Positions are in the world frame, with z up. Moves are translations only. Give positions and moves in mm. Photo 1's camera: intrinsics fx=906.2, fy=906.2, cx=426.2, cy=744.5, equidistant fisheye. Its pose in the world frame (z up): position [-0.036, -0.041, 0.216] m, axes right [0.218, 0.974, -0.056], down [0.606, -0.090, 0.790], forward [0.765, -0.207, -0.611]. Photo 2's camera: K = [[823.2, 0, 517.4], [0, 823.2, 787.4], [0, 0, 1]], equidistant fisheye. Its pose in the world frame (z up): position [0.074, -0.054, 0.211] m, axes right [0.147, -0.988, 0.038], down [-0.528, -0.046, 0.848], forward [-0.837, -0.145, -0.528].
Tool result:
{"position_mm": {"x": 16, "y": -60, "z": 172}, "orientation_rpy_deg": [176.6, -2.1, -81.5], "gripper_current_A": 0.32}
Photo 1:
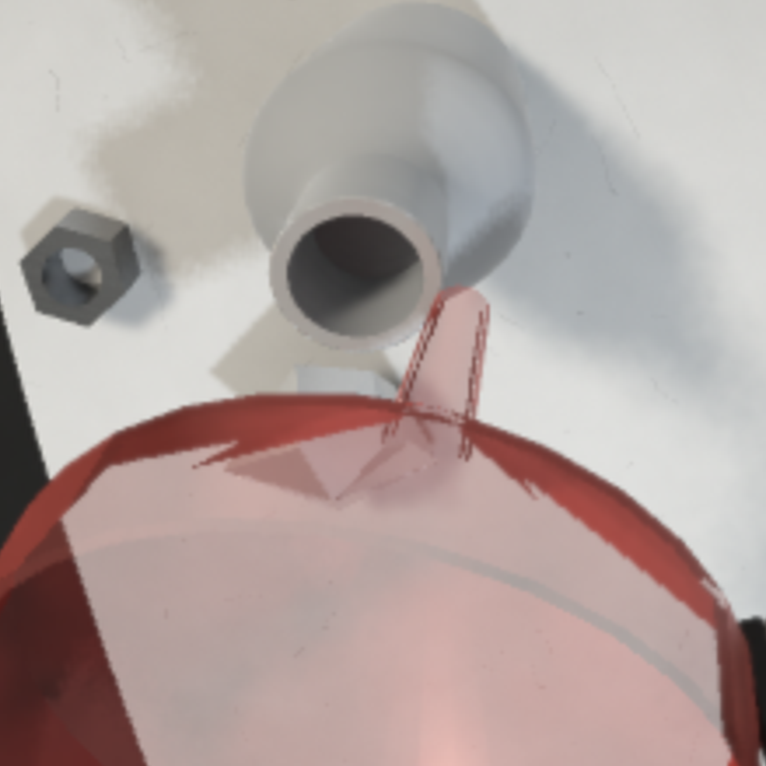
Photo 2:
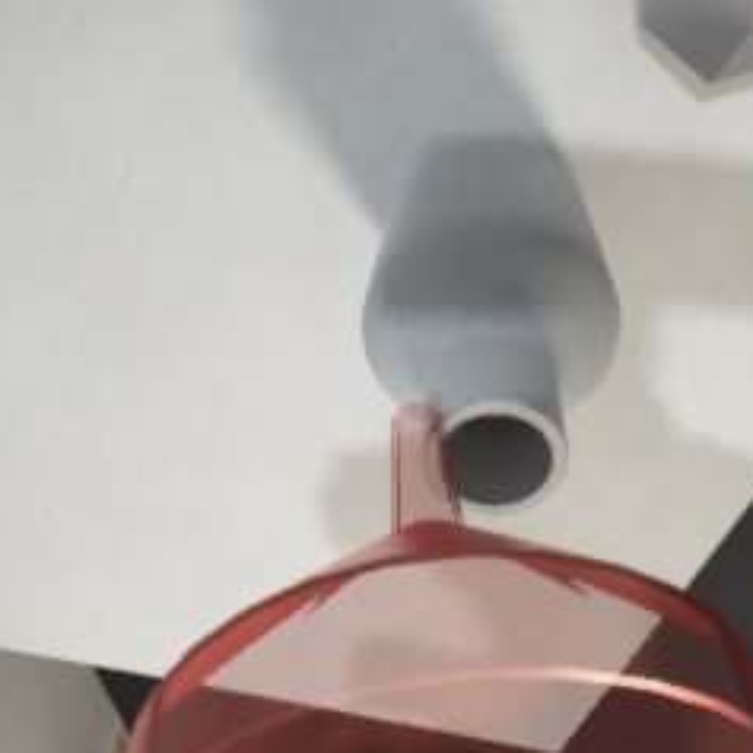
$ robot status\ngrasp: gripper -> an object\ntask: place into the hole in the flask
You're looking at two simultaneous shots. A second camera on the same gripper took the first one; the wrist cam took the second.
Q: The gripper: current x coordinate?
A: 16
